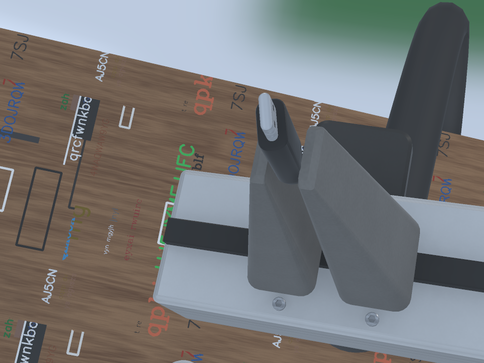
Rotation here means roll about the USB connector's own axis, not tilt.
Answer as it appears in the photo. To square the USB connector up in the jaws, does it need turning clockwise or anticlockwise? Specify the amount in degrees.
14.9 degrees clockwise
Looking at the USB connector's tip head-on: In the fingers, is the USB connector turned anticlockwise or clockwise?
anticlockwise
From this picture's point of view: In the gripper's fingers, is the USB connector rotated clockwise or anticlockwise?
anticlockwise
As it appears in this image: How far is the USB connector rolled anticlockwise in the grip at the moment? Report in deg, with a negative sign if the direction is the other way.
+14.9
